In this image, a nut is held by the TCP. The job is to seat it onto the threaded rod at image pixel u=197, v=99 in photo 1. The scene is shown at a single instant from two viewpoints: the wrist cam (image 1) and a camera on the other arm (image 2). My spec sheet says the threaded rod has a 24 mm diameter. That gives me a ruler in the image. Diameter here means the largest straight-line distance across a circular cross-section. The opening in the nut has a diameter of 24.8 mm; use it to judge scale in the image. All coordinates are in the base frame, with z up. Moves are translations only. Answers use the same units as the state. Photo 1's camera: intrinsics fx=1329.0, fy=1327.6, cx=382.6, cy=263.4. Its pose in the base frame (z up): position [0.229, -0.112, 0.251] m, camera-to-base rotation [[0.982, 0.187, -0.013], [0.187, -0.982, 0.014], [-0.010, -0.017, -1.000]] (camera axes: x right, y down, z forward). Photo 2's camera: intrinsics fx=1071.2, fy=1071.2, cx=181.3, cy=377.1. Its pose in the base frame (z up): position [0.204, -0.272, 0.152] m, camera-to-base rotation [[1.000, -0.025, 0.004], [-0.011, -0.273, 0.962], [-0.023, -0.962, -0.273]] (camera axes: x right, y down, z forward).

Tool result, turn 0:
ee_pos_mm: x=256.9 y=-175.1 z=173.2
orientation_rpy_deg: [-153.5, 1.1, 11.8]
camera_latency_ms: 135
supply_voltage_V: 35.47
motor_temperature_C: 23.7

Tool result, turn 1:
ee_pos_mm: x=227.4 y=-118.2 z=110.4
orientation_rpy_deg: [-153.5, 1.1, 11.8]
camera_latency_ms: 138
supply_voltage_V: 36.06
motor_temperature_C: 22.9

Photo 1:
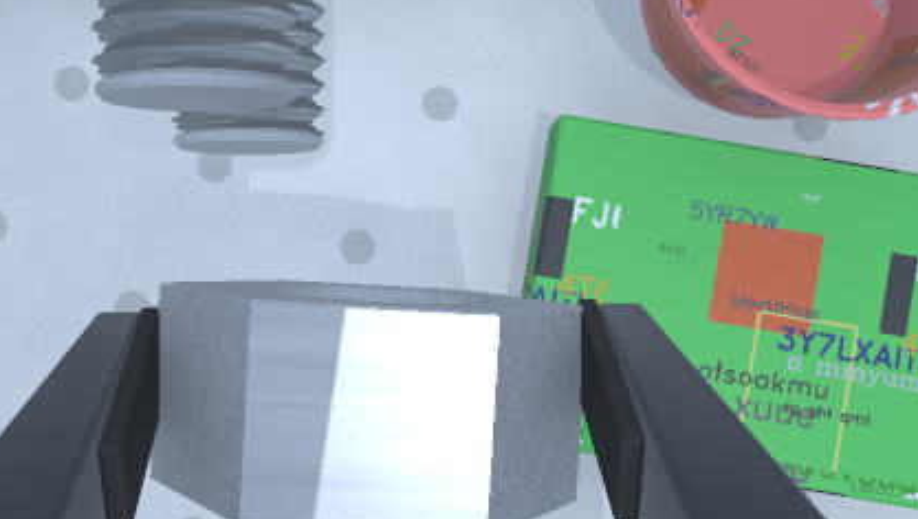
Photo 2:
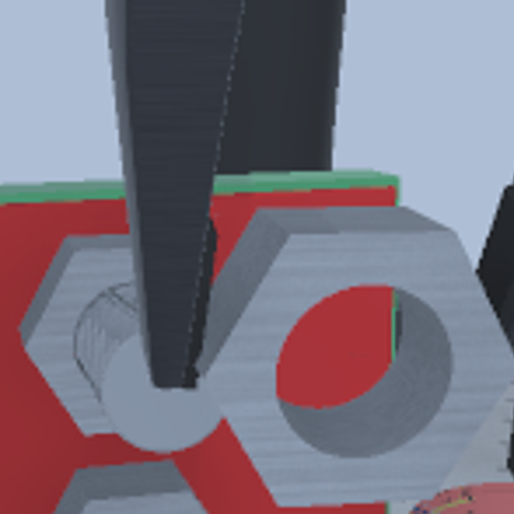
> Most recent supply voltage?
36.06 V

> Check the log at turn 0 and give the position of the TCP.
x=256.9 y=-175.1 z=173.2

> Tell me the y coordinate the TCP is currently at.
-118.2 mm
